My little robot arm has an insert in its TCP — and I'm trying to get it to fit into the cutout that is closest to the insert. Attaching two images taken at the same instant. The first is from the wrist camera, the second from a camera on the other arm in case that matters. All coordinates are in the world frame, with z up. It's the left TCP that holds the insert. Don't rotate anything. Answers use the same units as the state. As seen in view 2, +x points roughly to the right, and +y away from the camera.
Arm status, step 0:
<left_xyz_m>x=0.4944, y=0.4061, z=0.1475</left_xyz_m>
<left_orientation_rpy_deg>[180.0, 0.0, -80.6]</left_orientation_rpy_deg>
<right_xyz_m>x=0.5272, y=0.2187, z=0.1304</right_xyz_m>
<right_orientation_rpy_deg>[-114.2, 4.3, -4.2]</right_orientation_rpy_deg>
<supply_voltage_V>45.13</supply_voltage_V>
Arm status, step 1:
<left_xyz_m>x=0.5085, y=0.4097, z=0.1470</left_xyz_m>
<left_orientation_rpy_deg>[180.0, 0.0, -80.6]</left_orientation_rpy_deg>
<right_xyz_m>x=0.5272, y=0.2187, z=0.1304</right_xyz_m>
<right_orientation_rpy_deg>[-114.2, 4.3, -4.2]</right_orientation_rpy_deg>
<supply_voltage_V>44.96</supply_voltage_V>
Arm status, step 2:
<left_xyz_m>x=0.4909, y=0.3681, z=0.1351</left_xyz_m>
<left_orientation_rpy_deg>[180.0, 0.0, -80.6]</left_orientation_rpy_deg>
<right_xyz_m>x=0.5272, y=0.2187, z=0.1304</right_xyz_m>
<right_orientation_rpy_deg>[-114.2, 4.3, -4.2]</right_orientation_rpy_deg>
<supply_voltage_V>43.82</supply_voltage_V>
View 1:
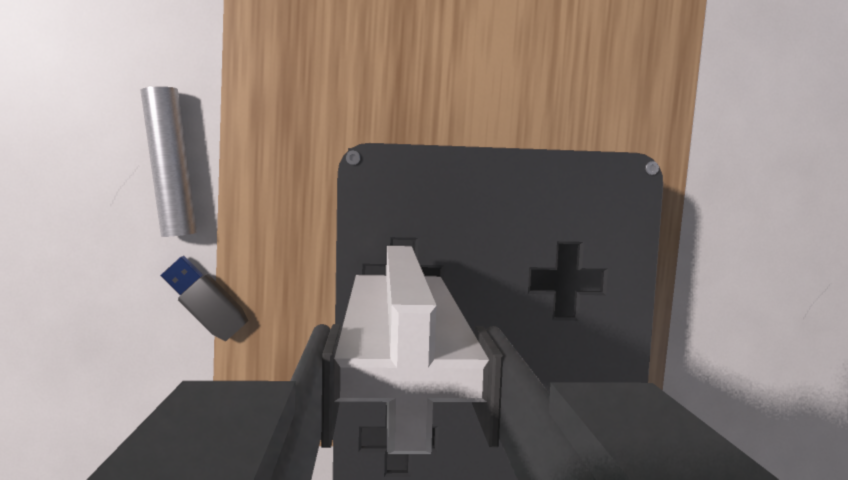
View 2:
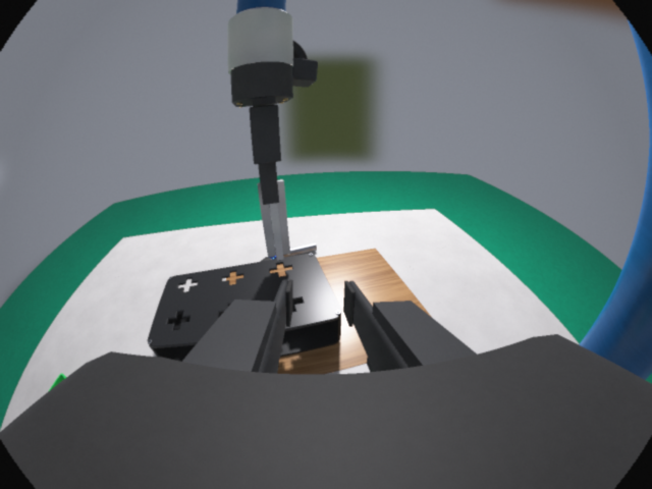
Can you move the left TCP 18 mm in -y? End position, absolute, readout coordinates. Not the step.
x=0.4909, y=0.3501, z=0.1351
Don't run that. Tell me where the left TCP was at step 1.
x=0.5085, y=0.4097, z=0.1470
